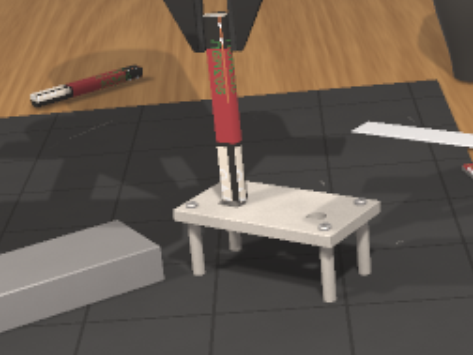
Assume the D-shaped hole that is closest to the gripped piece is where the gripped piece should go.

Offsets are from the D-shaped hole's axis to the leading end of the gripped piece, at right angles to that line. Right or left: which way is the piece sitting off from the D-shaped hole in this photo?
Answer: right
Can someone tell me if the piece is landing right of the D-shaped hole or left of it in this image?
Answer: It's landing right of it.
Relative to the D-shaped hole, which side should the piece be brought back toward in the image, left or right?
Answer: Left
